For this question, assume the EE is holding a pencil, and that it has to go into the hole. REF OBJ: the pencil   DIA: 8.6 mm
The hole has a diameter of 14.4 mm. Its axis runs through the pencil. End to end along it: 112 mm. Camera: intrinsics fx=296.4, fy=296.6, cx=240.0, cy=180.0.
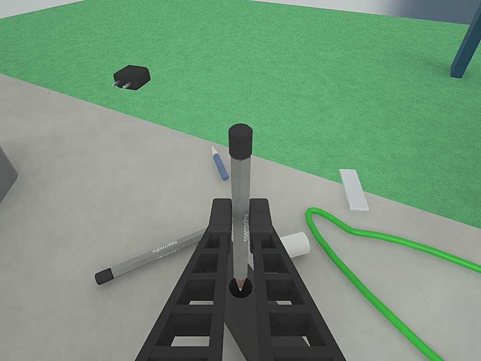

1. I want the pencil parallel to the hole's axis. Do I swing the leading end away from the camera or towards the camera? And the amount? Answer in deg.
0°
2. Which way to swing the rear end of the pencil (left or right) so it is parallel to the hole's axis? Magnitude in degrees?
0°
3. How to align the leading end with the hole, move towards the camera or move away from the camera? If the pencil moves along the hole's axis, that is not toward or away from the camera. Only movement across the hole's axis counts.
Away
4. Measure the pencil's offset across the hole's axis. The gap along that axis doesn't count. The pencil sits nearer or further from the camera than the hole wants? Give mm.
Nearer, 2.3 mm.
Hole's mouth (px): (240, 286)
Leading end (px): (240, 290)
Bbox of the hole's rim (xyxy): [228, 276, 252, 298]
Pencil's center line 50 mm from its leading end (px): (240, 238)
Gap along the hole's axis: 0.2 mm
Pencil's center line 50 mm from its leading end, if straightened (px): (240, 238)
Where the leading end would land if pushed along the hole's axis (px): (240, 290)
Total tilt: 0°
